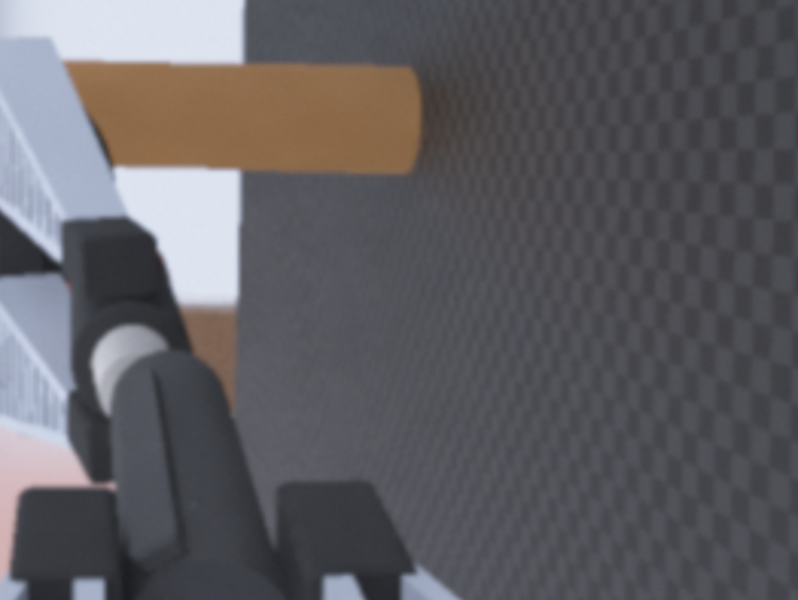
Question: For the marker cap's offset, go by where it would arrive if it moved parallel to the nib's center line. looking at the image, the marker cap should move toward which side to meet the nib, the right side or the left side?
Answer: the left side
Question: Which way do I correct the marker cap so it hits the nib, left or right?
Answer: left
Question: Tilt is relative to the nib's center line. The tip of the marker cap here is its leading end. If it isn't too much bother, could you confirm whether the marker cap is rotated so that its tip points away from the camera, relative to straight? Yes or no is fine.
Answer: No
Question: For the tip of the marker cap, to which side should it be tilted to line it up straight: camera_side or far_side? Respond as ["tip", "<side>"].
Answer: ["tip", "far_side"]
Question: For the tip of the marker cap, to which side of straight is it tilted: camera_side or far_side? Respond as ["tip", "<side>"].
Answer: ["tip", "camera_side"]
